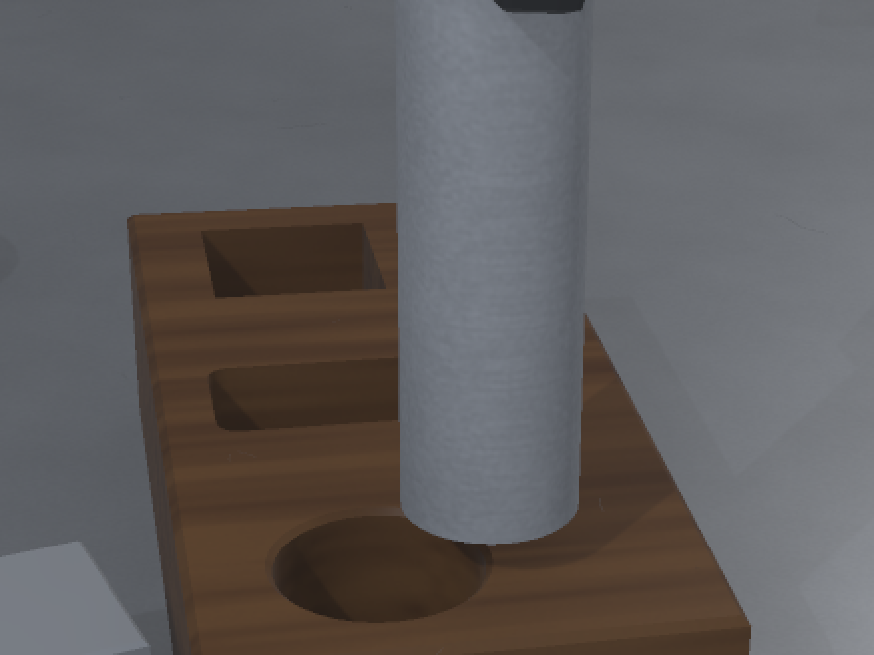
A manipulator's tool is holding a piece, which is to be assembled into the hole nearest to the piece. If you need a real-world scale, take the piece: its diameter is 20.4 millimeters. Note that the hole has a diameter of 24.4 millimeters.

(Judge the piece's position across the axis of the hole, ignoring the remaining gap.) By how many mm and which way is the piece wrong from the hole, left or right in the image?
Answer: 13 mm right

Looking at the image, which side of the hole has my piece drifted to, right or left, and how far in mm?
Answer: Right, 13 mm

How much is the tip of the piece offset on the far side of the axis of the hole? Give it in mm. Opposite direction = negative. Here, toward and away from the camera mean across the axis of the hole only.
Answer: +2

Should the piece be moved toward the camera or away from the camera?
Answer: toward the camera

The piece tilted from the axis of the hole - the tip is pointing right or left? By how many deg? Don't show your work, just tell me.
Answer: 0 degrees

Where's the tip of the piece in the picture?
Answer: [490, 500]

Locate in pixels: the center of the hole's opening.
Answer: [379, 562]

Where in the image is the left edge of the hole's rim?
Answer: [271, 562]

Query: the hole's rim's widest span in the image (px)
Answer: 214 px

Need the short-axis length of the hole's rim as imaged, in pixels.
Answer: 109 px

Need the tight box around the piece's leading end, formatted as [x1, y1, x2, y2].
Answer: [400, 459, 578, 544]

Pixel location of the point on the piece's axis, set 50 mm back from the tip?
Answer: [494, 79]

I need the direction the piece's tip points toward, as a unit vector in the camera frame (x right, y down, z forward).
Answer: [-0.05, 0.88, 0.47]

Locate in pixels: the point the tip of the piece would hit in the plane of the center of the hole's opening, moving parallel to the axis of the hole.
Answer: [489, 552]

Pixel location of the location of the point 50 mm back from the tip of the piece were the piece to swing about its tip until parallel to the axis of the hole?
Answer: [497, 82]

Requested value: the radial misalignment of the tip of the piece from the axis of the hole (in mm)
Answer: 13 mm
